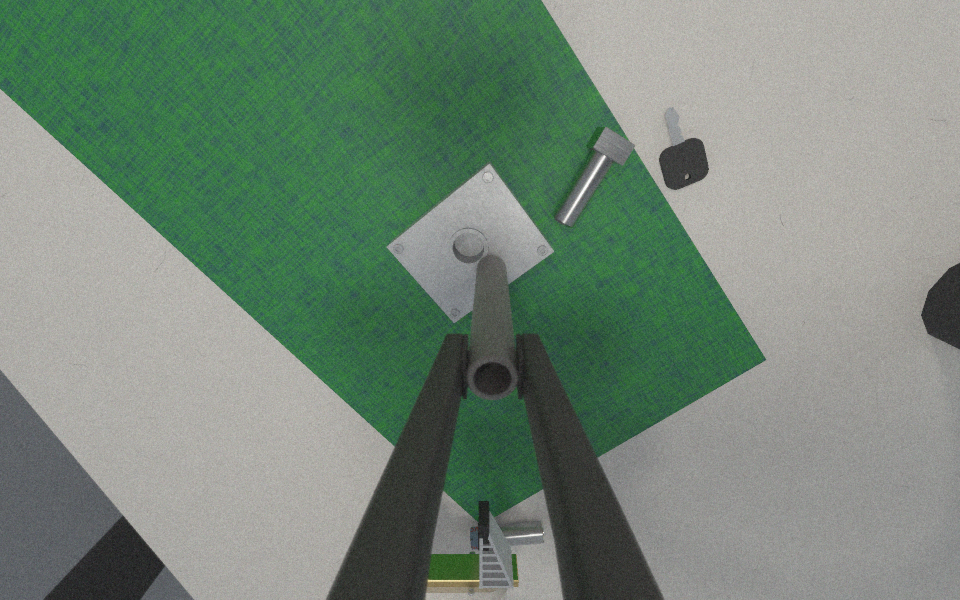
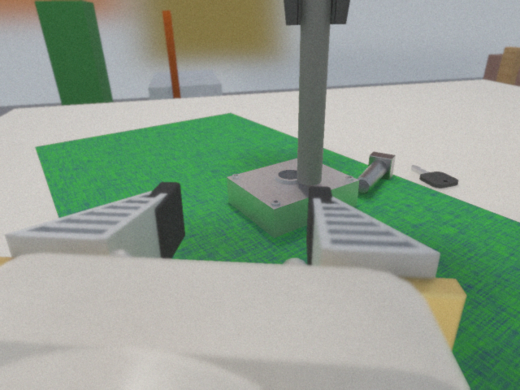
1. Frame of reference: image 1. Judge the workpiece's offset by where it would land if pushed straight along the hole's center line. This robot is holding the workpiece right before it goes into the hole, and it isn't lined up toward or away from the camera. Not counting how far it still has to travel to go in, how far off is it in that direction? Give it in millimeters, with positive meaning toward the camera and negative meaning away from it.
-12.2 mm
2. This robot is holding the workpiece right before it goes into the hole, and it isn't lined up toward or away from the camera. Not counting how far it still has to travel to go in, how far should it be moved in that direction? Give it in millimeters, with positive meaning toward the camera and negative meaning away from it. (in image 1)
+12.2 mm
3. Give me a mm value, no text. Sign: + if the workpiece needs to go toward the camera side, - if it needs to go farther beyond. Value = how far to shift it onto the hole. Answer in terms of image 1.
12.2
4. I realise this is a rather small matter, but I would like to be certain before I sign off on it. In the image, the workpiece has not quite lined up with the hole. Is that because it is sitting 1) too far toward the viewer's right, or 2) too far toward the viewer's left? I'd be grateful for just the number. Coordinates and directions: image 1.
1
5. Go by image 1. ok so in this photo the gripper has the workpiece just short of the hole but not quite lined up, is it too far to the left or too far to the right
too far to the right
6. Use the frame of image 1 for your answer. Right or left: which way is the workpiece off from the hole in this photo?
It's off to the right.
